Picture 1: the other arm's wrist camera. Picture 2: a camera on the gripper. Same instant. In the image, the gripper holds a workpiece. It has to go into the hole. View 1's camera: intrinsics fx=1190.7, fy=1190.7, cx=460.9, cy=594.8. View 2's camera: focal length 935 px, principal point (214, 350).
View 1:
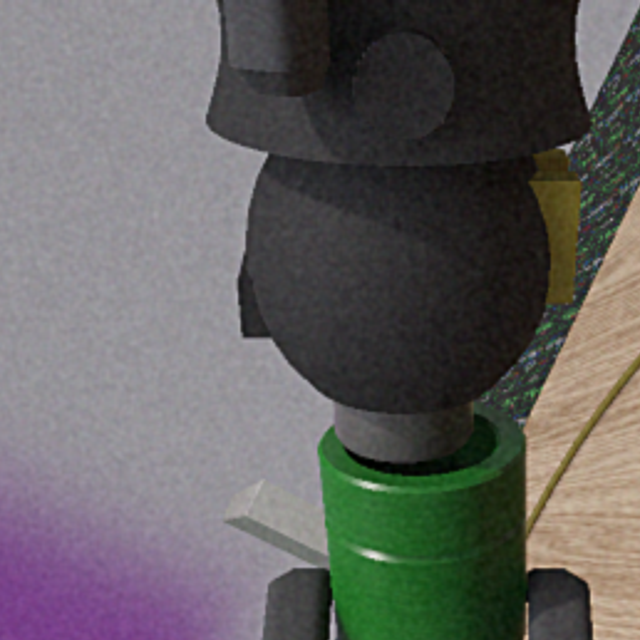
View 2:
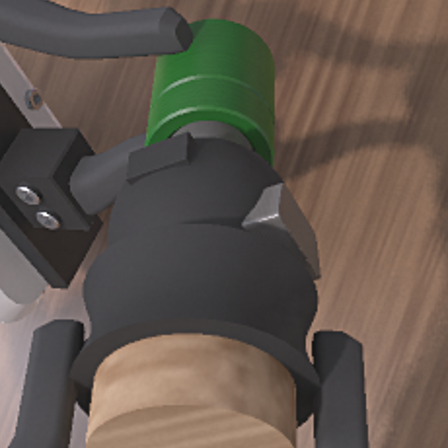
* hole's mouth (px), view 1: (422, 439)
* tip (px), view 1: (404, 431)
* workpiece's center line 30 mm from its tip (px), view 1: (400, 116)
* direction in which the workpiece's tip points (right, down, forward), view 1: [-0.02, 0.83, 0.56]
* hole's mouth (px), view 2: (208, 160)
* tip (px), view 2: (209, 152)
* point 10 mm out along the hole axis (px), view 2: (205, 204)
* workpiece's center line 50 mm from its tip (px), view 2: (192, 426)
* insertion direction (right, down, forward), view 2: [0.05, -0.80, 0.60]
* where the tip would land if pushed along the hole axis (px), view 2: (209, 150)
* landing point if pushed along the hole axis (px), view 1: (404, 435)
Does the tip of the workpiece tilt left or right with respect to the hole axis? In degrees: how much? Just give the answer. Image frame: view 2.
left, 1°
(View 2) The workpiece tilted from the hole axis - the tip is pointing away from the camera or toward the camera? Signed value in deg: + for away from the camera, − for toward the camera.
-2
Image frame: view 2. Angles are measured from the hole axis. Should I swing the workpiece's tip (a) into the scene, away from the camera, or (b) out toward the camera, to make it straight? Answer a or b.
a
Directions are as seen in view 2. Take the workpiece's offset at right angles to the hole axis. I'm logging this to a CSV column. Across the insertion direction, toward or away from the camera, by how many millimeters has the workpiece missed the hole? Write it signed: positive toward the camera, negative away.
2.1
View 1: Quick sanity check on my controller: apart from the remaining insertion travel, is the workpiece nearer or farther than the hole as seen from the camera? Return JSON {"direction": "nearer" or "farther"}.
{"direction": "farther"}
